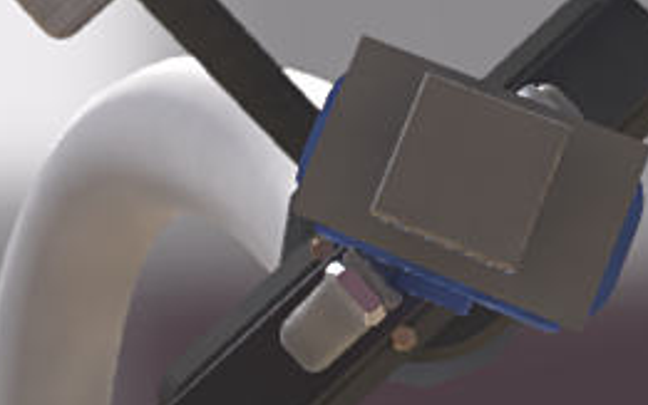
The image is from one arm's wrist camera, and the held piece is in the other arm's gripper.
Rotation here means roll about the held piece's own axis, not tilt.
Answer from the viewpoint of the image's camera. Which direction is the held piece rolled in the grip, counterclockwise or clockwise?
counterclockwise
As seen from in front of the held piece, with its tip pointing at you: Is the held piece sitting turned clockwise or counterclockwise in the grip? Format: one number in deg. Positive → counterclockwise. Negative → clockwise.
24.7
